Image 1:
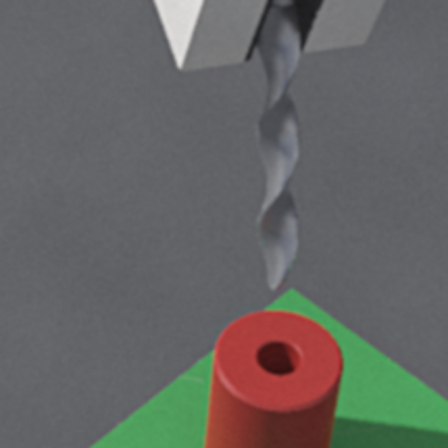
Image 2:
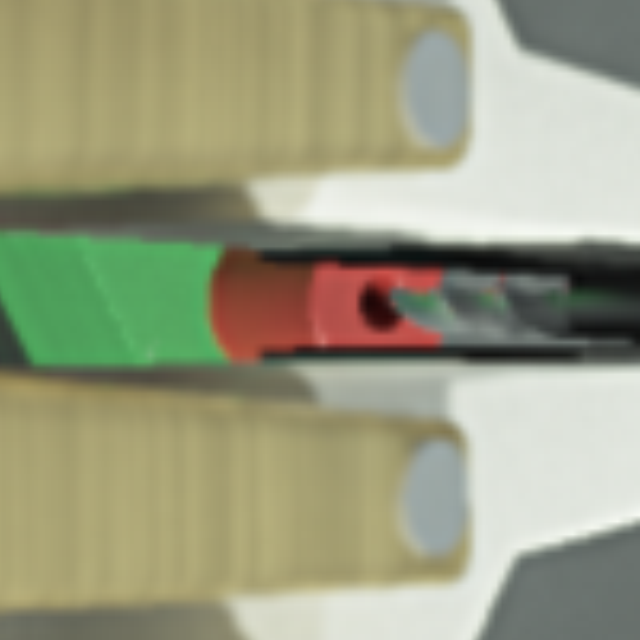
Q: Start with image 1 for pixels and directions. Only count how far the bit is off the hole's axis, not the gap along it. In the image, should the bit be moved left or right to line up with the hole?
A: Right

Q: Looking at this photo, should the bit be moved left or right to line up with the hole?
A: It should be moved right.

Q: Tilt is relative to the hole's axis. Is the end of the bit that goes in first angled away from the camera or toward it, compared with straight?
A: toward

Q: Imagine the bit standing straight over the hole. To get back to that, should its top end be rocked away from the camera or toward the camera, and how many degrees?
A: Toward the camera, 14 degrees.

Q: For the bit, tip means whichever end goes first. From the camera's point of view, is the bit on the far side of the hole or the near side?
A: The far side

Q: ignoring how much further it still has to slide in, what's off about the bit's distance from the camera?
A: it's too far

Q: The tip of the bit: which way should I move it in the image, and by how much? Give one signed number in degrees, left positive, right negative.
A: 6°

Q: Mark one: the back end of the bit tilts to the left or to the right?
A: left
